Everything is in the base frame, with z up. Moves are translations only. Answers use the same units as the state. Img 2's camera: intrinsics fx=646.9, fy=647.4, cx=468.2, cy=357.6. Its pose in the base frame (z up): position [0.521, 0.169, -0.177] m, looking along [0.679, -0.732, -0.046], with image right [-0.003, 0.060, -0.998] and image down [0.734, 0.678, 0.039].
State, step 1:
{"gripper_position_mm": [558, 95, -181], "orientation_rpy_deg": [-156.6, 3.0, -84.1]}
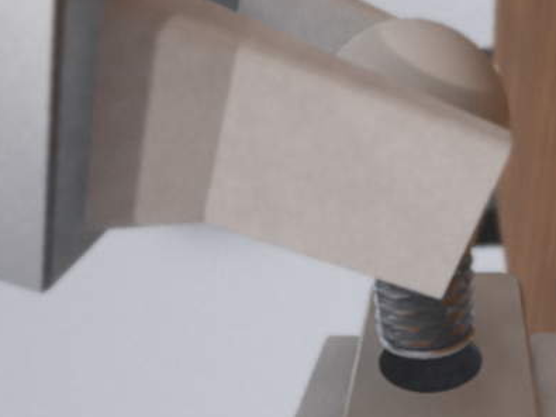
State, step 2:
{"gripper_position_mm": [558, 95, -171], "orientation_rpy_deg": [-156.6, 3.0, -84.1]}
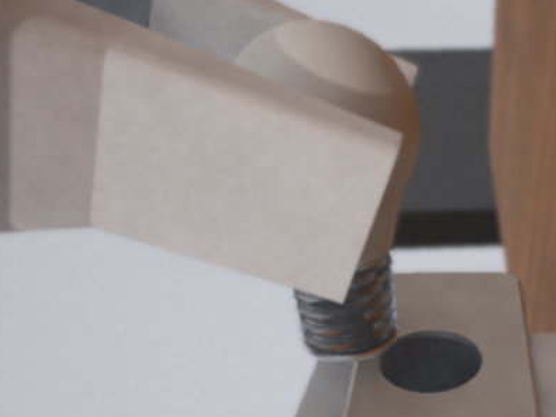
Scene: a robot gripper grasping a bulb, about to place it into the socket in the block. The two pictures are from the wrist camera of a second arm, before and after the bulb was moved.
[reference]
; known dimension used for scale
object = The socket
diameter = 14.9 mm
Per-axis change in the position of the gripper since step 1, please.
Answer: [0, 0, 10]
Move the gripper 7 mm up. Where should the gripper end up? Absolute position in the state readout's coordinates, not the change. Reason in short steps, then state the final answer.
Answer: Now at [558, 95, -171]
Move by [0, 0, 7]
x: 558 + 0 = 558
y: 95 + 0 = 95
z: -171 + 7 = -164
=> [558, 95, -164]
